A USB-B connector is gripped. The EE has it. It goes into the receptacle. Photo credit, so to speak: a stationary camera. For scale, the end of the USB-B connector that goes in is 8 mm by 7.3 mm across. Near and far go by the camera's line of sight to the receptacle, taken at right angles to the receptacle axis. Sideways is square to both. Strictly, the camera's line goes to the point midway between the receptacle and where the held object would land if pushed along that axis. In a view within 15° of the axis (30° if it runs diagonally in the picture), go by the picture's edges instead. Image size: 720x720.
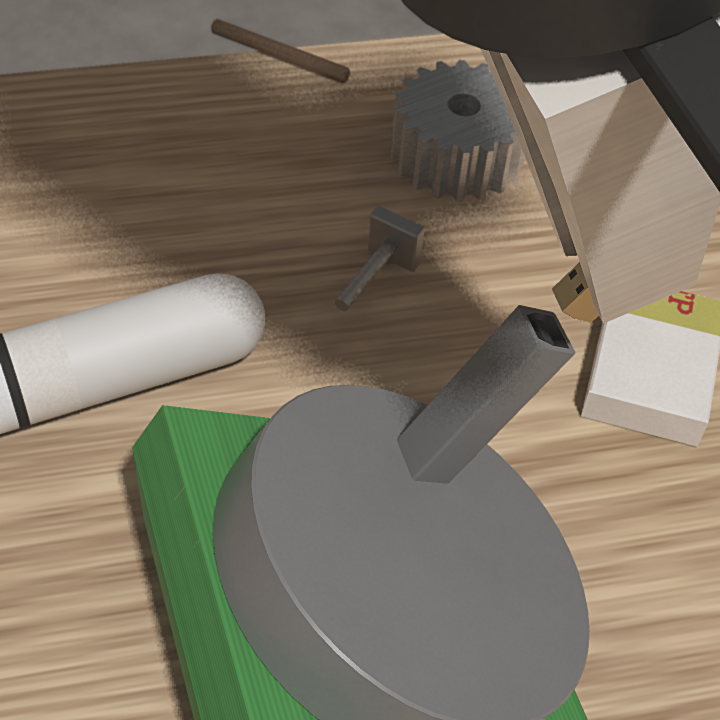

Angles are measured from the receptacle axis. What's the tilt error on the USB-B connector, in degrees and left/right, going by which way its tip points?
3° left
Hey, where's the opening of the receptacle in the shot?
(546, 329)
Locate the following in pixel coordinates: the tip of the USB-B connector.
(569, 304)
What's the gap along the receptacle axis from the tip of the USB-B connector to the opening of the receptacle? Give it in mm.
7.3 mm
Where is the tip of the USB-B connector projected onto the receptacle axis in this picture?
(570, 304)
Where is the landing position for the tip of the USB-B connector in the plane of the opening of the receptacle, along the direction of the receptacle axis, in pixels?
(546, 328)
